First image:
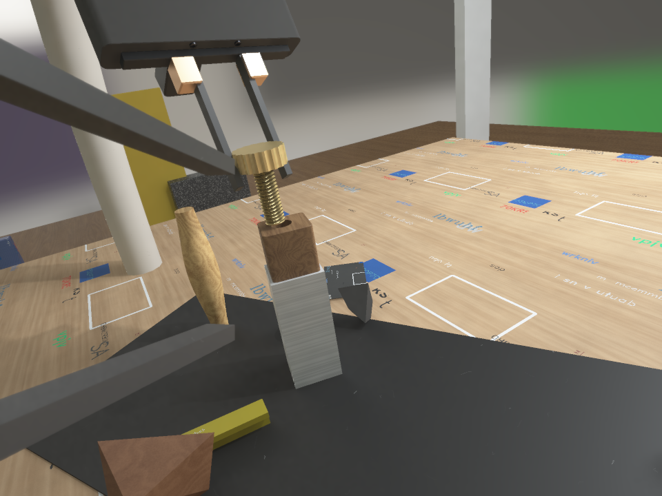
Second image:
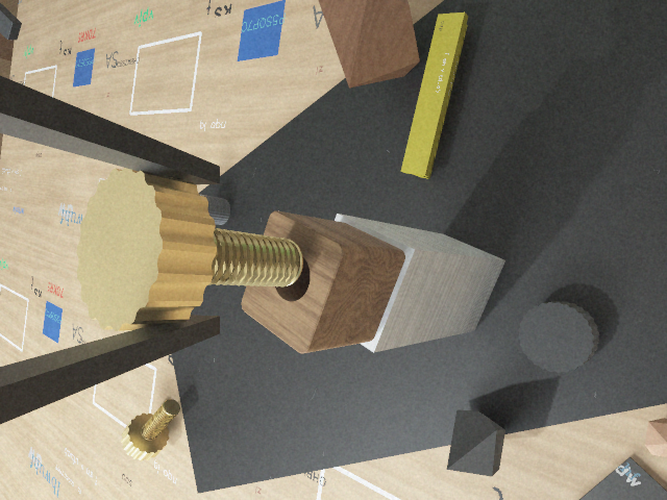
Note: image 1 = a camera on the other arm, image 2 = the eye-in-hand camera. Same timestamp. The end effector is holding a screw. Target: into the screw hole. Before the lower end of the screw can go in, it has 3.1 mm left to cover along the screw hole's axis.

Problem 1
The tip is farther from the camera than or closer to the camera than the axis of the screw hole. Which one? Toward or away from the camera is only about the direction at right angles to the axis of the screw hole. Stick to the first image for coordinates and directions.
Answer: closer

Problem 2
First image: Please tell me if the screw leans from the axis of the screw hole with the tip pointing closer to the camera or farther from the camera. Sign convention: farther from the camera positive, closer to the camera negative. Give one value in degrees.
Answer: 1

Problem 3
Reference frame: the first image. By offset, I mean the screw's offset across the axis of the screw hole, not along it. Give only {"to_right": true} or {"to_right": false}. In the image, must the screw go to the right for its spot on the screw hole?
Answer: {"to_right": true}

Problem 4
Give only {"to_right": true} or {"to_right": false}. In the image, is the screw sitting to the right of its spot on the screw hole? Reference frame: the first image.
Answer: {"to_right": false}

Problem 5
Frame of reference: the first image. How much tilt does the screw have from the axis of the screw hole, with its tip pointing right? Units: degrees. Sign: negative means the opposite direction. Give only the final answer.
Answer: 1
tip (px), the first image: (275, 221)
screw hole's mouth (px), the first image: (281, 223)
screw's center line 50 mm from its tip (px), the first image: (259, 158)
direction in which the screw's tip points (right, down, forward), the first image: [0.16, 0.89, 0.43]
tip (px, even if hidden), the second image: (286, 262)
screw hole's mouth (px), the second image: (291, 276)
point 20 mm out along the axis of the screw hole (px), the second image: (246, 275)
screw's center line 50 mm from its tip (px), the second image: (145, 250)
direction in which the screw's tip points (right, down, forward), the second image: [0.61, 0.08, 0.79]
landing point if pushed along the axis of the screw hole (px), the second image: (292, 263)
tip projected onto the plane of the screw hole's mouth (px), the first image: (276, 225)
